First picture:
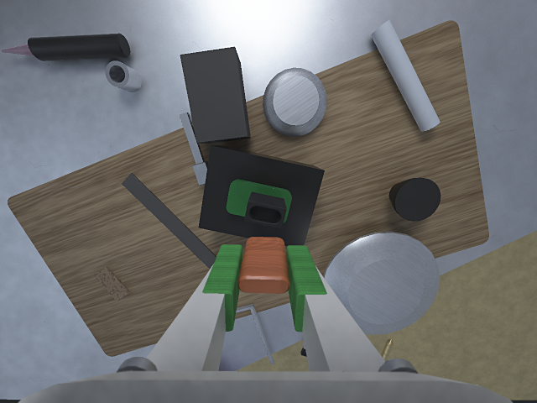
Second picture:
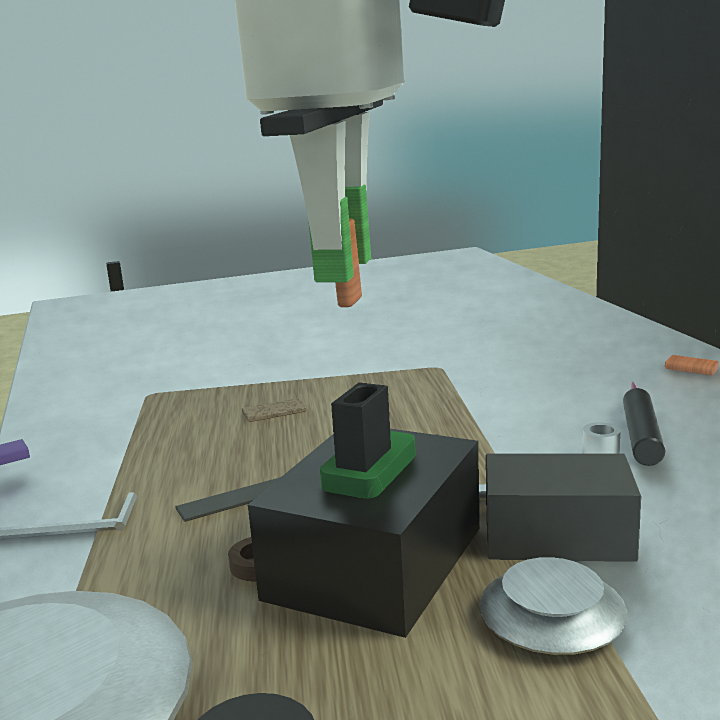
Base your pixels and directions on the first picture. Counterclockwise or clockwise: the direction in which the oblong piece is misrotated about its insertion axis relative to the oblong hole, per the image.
counterclockwise
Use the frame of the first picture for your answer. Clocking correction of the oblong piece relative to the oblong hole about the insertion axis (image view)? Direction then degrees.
CW 11 deg
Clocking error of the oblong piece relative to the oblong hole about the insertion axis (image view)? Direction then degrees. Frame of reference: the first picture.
CCW 11 deg
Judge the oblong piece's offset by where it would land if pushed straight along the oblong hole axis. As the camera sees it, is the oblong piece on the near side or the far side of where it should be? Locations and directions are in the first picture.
the far side
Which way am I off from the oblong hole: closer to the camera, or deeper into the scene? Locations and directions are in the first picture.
Deeper into the scene.
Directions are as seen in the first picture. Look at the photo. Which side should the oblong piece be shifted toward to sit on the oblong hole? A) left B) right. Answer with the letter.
A
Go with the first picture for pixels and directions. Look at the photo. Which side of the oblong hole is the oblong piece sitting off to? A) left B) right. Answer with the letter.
B
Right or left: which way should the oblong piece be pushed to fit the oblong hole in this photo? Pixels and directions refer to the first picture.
It should be pushed to the left.
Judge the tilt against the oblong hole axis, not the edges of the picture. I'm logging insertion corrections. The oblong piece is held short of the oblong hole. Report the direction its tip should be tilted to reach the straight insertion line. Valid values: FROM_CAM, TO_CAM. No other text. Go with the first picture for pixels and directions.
FROM_CAM
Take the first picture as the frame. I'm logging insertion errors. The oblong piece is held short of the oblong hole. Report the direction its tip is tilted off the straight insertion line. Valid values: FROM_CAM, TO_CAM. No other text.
TO_CAM
